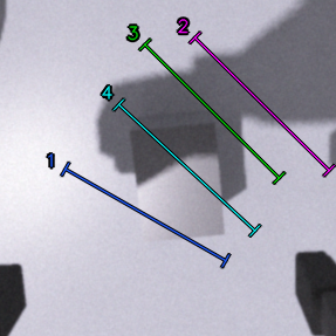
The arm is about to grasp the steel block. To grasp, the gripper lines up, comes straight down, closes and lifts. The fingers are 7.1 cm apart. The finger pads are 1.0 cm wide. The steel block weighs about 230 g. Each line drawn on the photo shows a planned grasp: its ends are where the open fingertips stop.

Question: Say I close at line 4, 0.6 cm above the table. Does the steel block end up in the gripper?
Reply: Yes
